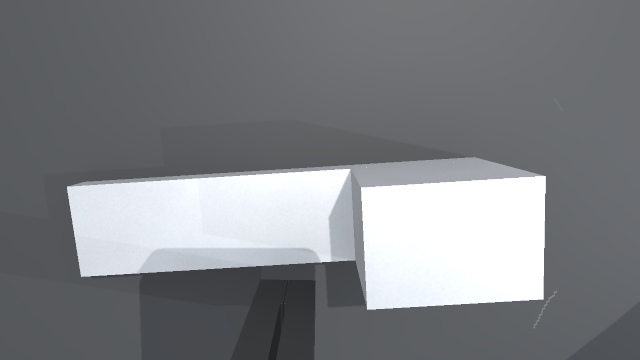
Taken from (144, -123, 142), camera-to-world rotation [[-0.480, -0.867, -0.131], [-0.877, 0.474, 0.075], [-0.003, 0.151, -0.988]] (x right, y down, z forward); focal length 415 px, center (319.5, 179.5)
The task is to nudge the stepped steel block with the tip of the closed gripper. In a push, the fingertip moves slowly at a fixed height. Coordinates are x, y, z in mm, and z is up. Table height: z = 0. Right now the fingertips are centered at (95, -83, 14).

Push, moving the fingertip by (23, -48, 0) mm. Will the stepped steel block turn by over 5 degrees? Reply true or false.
false
